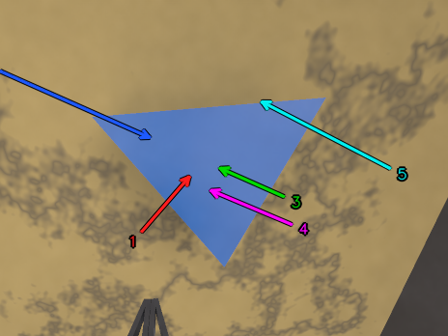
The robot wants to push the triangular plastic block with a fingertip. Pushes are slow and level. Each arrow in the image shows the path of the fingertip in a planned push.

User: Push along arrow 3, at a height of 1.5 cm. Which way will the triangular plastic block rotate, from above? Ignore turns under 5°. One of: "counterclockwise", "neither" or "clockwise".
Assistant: neither
